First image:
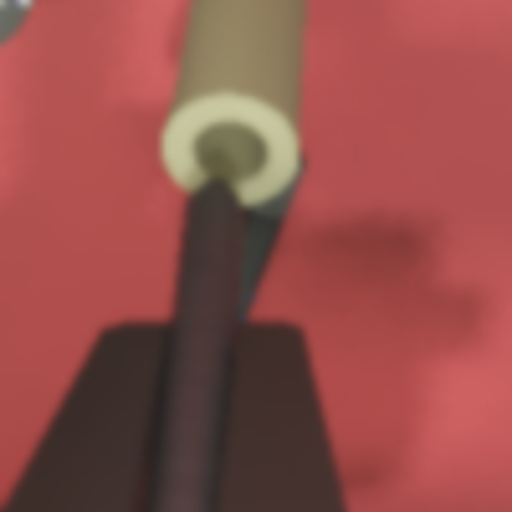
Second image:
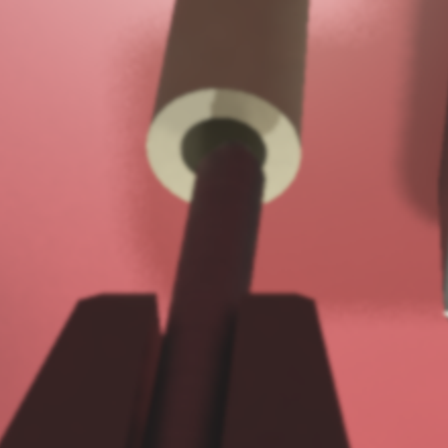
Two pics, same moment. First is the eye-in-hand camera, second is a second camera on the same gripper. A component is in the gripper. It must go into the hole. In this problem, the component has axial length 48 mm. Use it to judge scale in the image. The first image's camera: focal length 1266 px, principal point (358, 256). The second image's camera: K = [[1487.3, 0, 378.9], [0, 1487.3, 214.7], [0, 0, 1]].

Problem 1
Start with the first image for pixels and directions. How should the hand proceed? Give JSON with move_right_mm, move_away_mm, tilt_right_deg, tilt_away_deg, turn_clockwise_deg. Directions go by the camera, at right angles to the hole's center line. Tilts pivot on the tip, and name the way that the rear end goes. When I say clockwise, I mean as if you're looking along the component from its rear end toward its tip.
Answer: {"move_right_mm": 1.0, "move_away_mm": -2.5, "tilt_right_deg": -2, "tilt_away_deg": -1, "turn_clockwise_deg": 0}
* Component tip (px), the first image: (216, 186)
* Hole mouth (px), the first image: (230, 152)
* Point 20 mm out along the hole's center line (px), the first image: (213, 279)
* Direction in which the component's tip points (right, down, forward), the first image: [-0.03, -0.66, 0.75]
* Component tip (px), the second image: (235, 151)
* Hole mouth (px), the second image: (223, 151)
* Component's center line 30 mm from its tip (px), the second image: (193, 399)
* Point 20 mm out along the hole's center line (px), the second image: (204, 304)
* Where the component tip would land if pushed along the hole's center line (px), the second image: (237, 132)
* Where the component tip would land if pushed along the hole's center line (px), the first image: (218, 169)
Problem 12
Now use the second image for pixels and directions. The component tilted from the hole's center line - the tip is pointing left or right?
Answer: Right
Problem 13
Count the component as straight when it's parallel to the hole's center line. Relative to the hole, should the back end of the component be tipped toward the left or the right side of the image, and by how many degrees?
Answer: Toward the right side, 2 degrees
